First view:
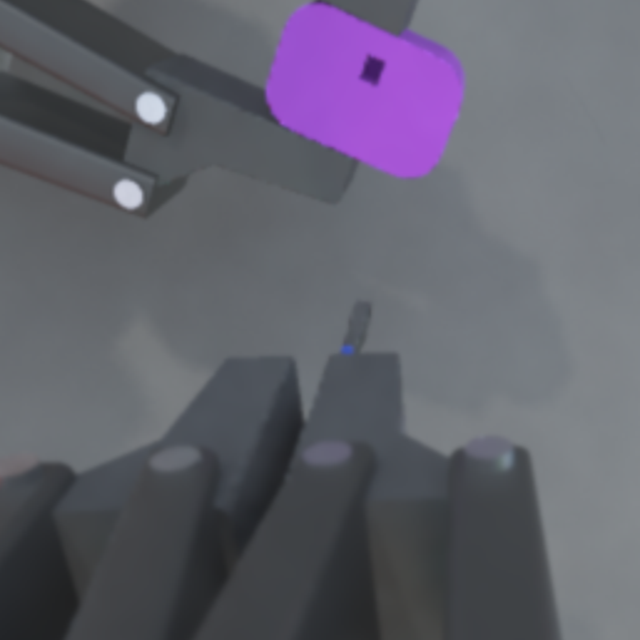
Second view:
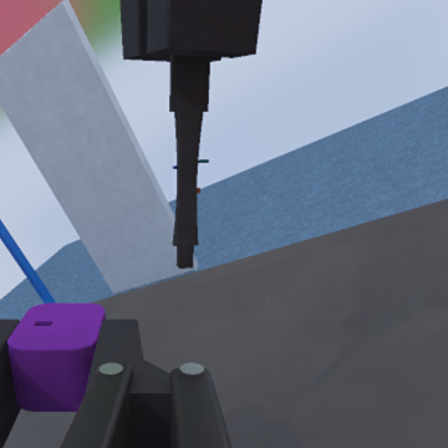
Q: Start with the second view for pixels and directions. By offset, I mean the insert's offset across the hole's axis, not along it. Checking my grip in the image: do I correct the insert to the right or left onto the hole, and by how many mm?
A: Left, 35.8 mm
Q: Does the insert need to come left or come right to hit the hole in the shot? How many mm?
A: Left, 35.8 mm
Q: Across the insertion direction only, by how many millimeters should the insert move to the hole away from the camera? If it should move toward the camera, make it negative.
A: -9.3 mm
